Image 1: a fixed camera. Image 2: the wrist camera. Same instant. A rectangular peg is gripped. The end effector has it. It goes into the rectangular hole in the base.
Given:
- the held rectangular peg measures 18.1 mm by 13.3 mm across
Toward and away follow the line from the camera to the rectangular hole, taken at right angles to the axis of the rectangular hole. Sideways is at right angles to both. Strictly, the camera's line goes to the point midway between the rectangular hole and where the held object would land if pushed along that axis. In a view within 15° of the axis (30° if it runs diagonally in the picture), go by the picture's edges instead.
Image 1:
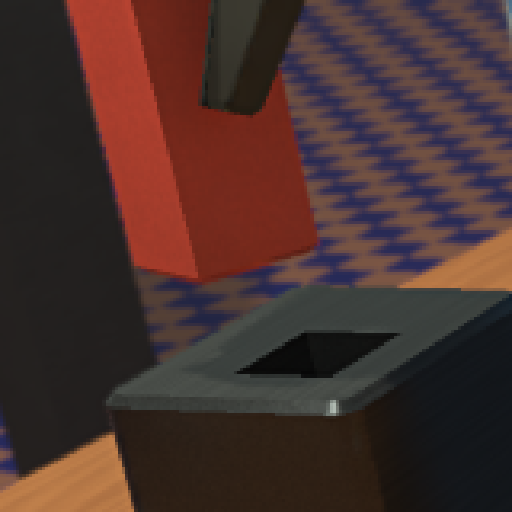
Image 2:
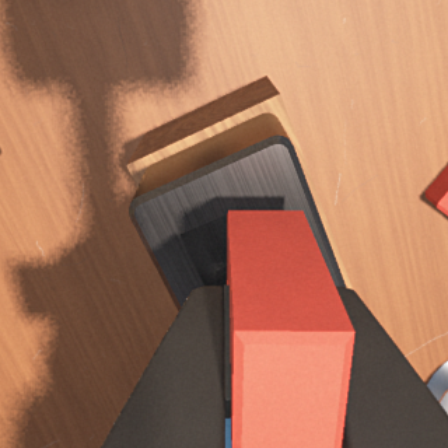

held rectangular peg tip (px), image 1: [229, 262]
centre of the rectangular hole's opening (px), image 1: [318, 353]
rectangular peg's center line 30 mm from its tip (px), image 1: [170, 16]
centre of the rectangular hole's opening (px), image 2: [228, 261]
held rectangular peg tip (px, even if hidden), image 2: [263, 256]
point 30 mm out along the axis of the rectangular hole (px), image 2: [231, 326]
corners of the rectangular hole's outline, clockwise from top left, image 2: [179, 234], [242, 207], [275, 286], [216, 310]
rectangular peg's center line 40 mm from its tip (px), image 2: [283, 367]
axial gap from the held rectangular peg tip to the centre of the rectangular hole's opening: 1.23 cm
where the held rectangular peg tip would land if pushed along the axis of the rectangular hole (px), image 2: [259, 235]
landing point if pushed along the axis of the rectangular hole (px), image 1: [252, 358]
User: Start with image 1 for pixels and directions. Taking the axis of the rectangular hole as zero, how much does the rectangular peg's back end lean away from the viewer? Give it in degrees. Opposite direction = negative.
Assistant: 0
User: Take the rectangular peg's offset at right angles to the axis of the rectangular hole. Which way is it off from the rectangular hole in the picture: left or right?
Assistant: Left
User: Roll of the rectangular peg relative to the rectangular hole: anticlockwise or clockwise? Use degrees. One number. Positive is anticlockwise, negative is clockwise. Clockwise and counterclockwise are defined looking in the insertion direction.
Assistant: -24
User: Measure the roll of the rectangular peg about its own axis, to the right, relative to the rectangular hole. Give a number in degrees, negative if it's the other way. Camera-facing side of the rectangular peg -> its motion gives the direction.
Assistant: -24
